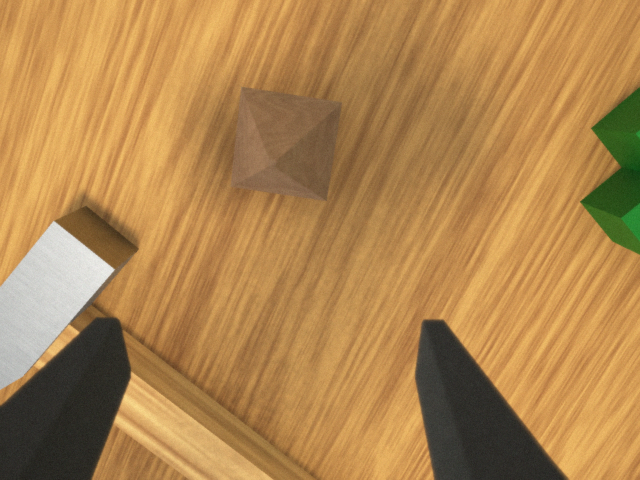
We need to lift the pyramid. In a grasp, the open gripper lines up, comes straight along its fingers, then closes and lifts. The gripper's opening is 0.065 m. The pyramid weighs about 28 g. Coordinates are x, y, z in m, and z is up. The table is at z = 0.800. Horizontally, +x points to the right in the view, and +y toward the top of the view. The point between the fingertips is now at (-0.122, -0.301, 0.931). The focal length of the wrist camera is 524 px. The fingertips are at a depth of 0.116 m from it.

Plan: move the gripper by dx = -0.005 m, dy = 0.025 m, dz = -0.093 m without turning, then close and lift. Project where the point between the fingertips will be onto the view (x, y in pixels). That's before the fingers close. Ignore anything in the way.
(279, 175)

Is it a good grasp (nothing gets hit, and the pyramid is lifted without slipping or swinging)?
Yes

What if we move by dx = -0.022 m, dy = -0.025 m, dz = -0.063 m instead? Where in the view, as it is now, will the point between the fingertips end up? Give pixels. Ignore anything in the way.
(226, 329)

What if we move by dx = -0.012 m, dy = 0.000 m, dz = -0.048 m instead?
(248, 275)

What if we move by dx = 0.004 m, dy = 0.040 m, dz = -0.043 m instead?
(297, 144)

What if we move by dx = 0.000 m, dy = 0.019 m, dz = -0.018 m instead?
(276, 244)
